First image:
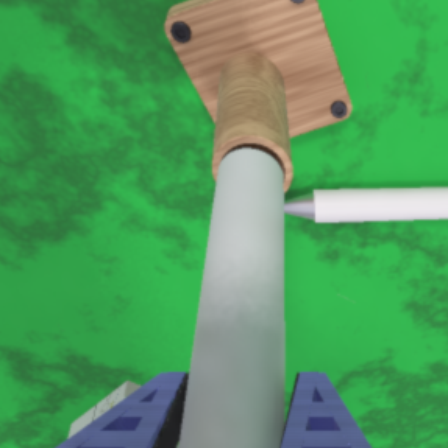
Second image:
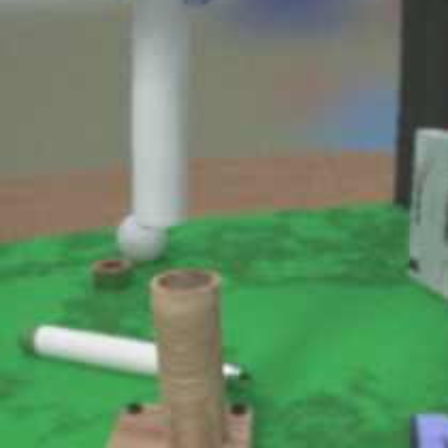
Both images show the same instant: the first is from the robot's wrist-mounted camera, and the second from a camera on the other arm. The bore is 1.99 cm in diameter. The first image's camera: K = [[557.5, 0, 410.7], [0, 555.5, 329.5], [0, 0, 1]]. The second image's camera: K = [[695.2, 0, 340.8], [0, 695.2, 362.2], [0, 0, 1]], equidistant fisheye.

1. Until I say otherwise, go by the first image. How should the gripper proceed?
Tilt the held peg's tail end 2.1° to the right, pivoting on its tip. Shift the held peg 13.3 mm away from the viewer. Then slide it straight in.

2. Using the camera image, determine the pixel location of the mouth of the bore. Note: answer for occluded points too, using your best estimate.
(253, 172)

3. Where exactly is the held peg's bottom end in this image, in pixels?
(251, 175)

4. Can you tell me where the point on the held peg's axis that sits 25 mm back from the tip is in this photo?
(247, 232)

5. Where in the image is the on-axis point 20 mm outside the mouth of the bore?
(253, 209)

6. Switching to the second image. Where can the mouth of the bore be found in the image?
(185, 280)

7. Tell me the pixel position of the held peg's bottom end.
(160, 223)

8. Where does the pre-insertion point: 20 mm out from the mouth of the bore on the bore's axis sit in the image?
(182, 224)

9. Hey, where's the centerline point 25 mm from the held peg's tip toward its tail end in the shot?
(159, 145)

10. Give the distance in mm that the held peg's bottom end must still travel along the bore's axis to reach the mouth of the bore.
23.6 mm

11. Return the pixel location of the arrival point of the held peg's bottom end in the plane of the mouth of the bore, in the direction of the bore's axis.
(164, 292)

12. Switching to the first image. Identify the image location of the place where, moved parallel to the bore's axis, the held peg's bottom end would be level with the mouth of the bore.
(251, 132)

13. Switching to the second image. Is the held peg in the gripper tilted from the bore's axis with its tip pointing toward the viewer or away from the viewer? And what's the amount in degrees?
0.9° away

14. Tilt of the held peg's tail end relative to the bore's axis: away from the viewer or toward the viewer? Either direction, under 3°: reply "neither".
neither
